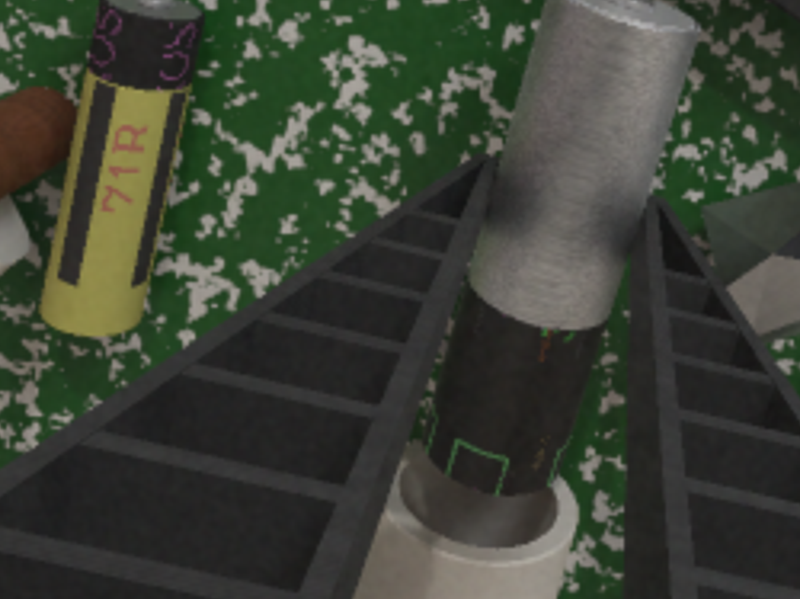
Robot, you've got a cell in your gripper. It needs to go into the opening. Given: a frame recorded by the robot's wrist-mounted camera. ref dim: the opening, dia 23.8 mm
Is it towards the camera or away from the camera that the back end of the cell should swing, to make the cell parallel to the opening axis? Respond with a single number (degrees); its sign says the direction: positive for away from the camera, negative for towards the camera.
1
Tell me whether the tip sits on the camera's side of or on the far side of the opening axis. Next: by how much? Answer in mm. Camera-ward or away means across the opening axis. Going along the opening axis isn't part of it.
2.1 mm to the far side
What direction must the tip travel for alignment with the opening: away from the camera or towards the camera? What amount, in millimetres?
2.1 mm towards
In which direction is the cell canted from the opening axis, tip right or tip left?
left
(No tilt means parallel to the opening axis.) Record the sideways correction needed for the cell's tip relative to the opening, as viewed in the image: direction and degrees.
Right, 2°
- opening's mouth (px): (479, 493)
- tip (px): (491, 450)
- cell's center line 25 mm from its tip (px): (536, 300)
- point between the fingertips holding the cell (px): (566, 200)
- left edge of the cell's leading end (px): (423, 430)
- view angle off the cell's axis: 56°
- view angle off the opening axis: 56°
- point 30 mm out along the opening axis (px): (526, 309)
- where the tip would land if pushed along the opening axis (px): (482, 485)
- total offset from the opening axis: 2.1 mm
